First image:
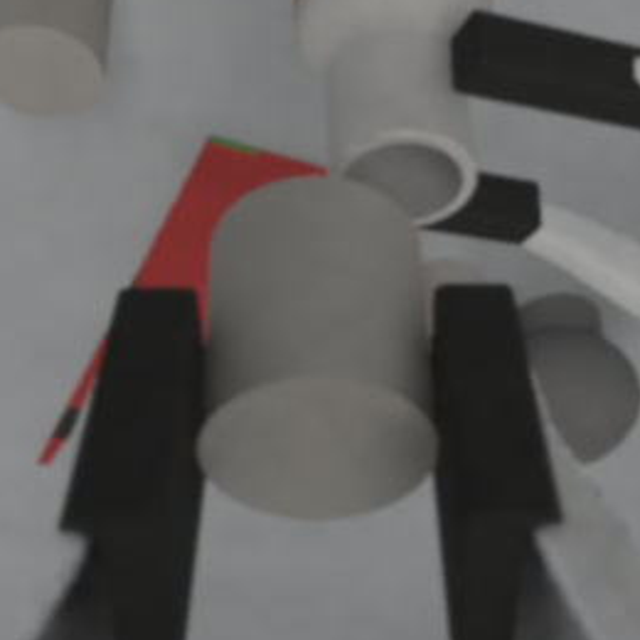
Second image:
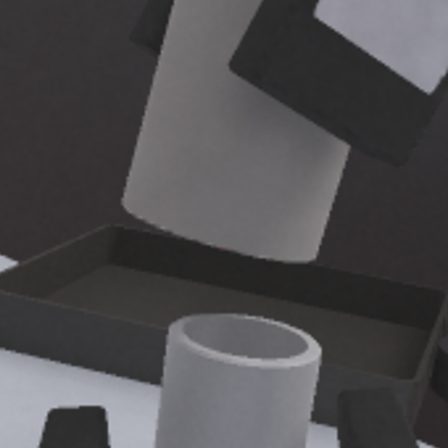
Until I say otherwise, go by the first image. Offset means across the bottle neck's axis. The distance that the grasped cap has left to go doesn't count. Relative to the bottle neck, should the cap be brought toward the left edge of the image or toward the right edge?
It should be brought toward the right edge.
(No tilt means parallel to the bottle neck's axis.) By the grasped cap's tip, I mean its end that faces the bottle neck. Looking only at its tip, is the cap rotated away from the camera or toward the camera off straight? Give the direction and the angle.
Away from the camera, 9°
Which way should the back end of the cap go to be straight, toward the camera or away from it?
Away from the camera, by 9°.
